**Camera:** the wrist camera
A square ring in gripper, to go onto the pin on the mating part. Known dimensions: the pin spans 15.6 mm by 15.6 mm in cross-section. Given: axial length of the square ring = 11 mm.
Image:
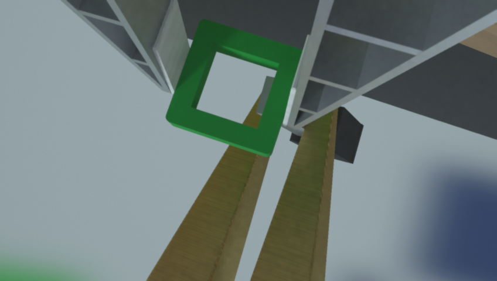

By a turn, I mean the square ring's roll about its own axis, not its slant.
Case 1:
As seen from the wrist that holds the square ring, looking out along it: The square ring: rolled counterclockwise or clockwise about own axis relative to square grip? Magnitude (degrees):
2° clockwise

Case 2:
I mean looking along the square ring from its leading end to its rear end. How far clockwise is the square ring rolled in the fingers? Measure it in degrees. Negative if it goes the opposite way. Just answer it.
-2
